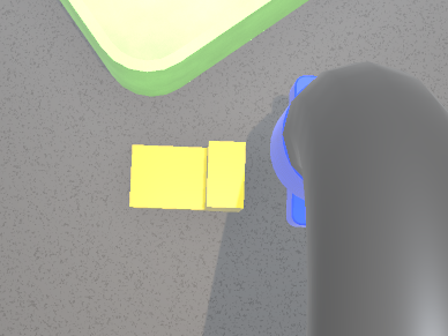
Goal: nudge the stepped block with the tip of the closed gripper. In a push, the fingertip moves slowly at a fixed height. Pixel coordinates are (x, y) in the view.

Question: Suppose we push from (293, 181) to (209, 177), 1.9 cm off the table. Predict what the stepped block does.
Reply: It slides along with almost no turn.
